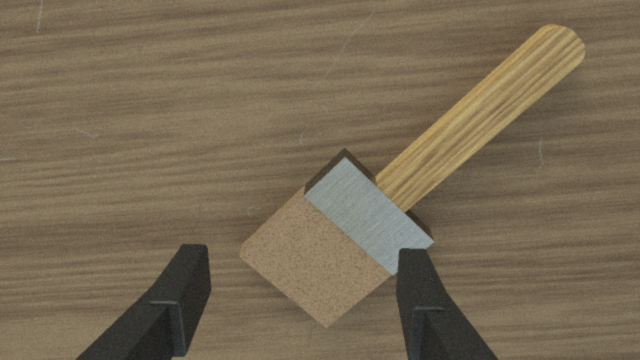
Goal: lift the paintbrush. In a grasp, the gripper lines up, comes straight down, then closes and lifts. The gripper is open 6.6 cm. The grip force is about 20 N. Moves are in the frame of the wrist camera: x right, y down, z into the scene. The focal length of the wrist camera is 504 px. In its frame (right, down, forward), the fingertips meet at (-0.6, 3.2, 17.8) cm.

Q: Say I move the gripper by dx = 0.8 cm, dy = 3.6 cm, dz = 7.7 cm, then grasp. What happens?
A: It slips out as the fingers close.
